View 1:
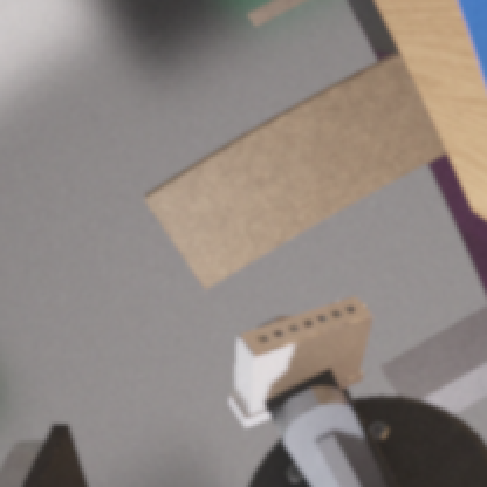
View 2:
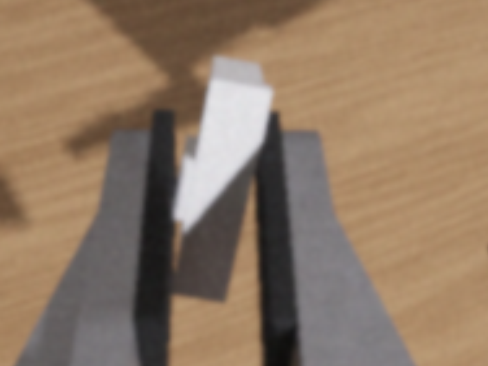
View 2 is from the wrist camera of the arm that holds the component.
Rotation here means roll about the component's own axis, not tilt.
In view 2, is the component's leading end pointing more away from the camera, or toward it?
Away
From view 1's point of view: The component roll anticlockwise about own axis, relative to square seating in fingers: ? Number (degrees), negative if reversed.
10
